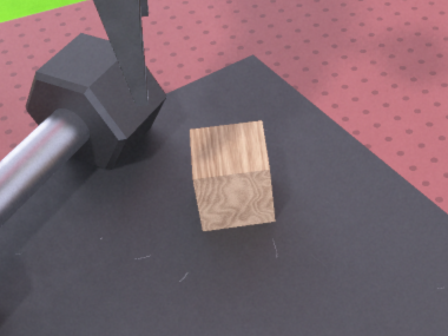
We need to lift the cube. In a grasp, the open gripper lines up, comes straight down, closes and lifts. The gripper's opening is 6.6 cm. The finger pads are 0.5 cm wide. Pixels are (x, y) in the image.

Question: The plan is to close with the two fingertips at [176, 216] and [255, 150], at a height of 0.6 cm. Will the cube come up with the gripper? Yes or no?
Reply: No
